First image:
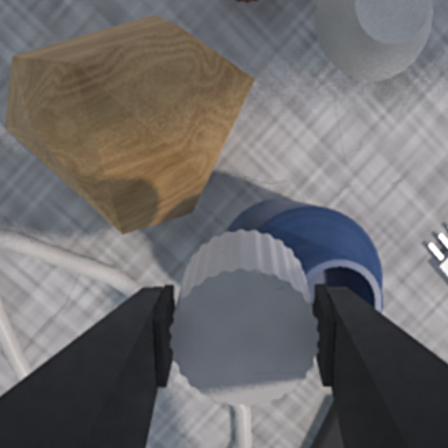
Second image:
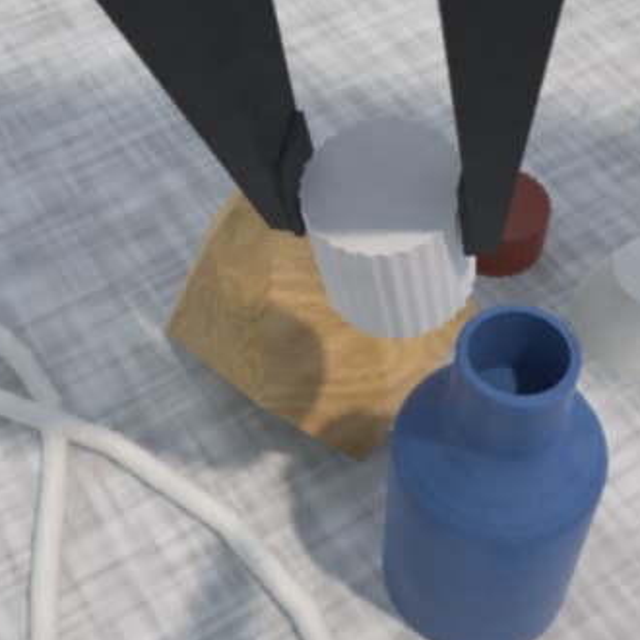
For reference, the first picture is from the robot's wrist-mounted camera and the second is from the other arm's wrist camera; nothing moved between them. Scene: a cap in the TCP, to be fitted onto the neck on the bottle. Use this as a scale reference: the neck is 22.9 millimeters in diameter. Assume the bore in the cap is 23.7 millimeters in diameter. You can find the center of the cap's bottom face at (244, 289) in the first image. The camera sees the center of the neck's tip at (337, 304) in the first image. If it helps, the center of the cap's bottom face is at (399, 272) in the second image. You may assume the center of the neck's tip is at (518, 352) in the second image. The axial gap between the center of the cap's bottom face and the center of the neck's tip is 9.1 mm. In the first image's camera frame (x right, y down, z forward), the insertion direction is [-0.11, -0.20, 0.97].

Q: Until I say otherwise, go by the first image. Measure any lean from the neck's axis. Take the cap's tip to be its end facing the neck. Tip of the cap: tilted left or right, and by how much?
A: Right by 6°
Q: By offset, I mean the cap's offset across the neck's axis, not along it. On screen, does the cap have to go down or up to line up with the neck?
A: Down
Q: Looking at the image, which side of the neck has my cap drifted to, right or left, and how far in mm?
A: Left, 24 mm
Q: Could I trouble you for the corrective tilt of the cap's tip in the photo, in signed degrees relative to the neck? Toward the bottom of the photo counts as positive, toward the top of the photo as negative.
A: +9°
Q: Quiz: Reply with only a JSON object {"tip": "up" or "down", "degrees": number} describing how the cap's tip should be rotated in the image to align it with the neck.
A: {"tip": "down", "degrees": 9}
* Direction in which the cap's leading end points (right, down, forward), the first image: [0.00, -0.36, 0.93]
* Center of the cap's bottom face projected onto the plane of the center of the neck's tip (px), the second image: (397, 302)
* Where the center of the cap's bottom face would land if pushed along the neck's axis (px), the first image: (240, 283)
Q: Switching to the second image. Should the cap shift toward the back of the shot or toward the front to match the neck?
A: Toward the front
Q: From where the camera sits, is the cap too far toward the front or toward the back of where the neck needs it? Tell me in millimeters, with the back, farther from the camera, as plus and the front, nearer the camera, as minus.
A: +8 mm
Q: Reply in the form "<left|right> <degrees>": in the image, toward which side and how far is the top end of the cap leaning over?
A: left 7
